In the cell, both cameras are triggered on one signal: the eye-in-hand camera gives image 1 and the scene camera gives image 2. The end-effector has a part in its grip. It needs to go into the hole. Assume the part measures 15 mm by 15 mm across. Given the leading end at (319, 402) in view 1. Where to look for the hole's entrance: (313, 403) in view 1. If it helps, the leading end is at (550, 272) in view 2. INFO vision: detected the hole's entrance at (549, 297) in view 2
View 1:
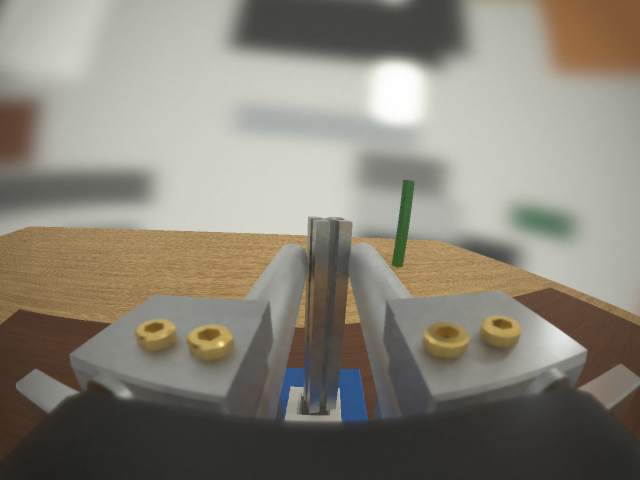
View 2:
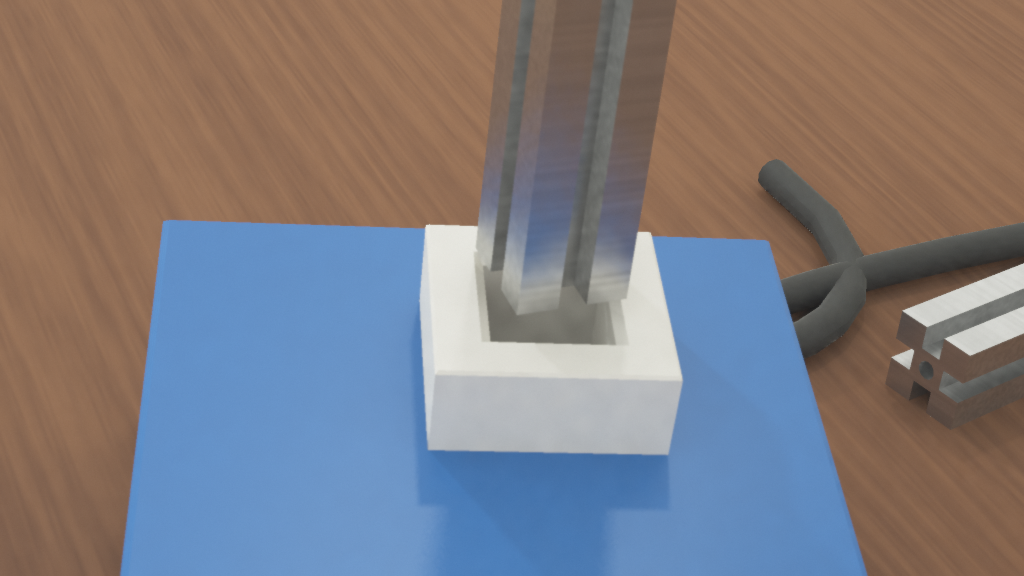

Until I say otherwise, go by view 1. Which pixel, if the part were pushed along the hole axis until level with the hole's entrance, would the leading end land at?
(319, 404)
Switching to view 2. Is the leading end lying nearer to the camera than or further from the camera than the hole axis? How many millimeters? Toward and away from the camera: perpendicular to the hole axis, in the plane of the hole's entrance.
2.9 mm further
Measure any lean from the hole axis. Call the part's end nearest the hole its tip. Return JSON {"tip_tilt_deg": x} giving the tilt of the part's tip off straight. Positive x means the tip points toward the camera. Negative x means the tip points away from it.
{"tip_tilt_deg": 2}
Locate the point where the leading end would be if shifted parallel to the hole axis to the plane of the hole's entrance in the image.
(548, 283)
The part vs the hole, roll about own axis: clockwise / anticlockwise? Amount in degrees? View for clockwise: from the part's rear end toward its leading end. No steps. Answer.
17° anticlockwise
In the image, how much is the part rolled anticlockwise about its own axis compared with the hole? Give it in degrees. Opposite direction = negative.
17
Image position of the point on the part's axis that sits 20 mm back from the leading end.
(568, 139)
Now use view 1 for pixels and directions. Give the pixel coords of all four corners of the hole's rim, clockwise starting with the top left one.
(301, 394), (327, 395), (327, 413), (298, 413)
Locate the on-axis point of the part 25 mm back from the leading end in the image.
(321, 370)
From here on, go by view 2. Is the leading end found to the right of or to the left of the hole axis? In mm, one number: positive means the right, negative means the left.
-0.3
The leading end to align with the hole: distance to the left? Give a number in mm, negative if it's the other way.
-0.3
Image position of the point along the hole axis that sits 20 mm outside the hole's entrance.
(566, 168)
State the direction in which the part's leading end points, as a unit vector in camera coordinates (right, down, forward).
[-0.10, 0.81, 0.58]
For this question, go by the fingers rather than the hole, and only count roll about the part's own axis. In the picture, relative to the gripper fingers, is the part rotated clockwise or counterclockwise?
It's rotated counterclockwise.
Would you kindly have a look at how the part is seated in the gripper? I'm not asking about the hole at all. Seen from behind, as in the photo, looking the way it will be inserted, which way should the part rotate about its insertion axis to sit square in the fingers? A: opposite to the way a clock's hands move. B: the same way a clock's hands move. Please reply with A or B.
B
